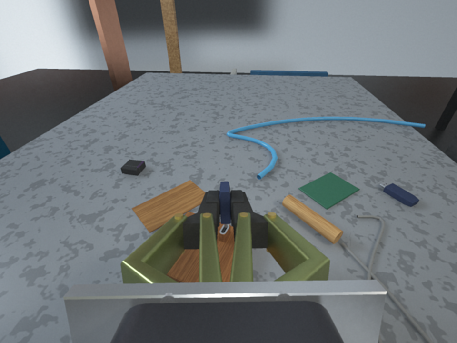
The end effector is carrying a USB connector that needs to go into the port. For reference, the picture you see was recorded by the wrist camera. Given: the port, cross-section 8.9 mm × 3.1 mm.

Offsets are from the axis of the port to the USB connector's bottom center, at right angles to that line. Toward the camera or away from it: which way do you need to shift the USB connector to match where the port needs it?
Away

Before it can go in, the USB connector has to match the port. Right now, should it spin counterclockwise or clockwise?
clockwise

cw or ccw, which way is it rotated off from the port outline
ccw

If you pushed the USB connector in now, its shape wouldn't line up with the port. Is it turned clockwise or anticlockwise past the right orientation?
It's turned anticlockwise past it.
